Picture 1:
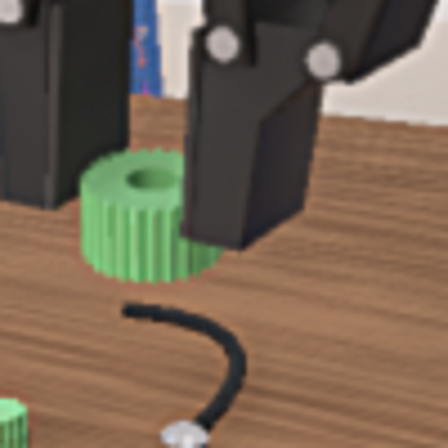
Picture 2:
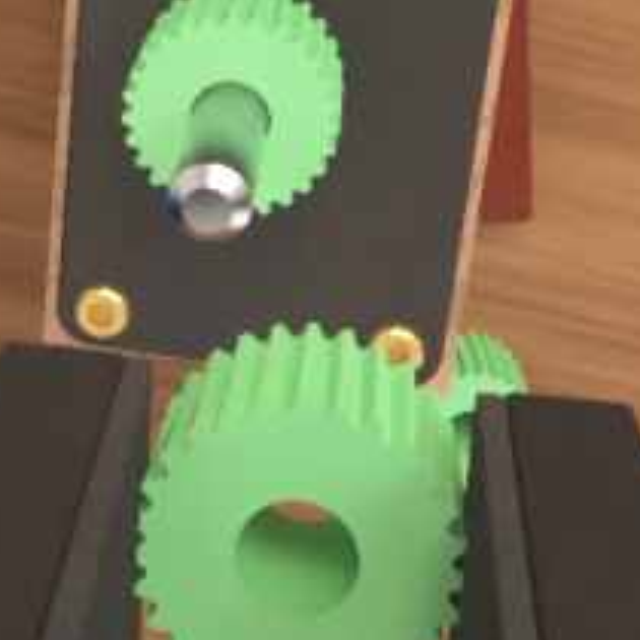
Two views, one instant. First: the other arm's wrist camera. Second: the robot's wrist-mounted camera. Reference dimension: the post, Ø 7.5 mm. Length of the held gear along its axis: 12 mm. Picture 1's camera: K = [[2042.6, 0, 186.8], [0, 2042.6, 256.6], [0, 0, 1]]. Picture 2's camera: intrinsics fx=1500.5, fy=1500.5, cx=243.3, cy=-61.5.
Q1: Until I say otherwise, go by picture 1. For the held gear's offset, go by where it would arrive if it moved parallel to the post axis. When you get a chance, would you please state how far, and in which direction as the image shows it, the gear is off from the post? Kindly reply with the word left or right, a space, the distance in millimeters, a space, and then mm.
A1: left 6.3 mm
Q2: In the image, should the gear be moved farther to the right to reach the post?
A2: Yes
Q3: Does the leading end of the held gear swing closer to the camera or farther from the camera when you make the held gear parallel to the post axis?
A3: closer
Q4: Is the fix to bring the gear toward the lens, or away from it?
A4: Toward the lens, 10.8 mm.
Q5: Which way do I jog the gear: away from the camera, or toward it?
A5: toward
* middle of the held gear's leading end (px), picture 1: [152, 249]
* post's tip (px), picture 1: [184, 427]
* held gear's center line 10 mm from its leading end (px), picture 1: [152, 191]
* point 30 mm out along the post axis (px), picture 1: [194, 243]
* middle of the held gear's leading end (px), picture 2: [308, 468]
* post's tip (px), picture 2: [207, 210]
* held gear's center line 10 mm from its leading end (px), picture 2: [298, 542]
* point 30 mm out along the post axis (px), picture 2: [157, 411]
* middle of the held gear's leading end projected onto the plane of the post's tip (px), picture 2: [321, 293]
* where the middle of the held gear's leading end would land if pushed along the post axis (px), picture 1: [145, 397]
